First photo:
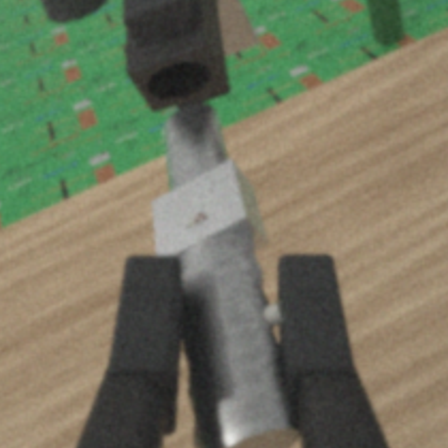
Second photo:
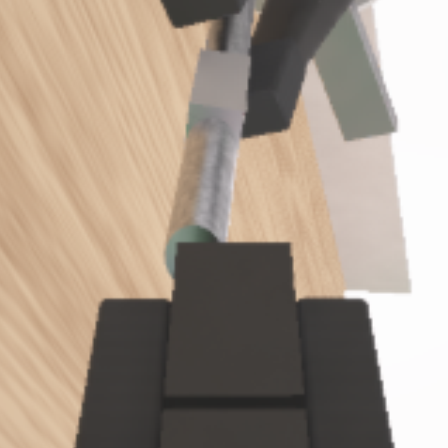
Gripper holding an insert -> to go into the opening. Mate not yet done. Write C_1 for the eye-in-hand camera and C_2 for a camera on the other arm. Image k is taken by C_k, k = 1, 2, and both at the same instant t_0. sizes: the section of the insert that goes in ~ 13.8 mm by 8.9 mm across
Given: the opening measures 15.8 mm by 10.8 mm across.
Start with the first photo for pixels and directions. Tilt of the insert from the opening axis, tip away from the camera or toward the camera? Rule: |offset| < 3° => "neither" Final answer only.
away
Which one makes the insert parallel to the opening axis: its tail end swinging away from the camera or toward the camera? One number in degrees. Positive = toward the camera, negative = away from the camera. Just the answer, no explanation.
-7
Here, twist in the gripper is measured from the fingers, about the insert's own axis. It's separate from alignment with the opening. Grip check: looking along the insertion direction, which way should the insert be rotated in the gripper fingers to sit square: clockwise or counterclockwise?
Clockwise
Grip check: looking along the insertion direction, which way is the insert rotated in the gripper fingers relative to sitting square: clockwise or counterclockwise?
Counterclockwise
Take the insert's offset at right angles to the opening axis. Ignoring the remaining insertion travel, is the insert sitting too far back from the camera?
Yes.
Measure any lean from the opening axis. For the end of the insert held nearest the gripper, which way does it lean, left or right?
right
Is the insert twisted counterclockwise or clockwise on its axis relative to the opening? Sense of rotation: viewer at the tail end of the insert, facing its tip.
counterclockwise
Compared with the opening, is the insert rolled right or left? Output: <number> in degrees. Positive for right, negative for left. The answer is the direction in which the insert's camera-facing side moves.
-7
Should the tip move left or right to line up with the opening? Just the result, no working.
left
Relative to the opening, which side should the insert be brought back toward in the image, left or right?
Left
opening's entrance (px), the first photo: [178, 80]
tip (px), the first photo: [189, 120]
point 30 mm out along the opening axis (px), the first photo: [186, 187]
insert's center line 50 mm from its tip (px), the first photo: [225, 319]
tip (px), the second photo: [193, 257]
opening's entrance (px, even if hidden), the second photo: [233, 298]
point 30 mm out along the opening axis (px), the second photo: [233, 158]
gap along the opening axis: 7.7 mm
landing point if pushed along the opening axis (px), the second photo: [191, 299]
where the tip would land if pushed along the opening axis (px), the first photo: [187, 96]
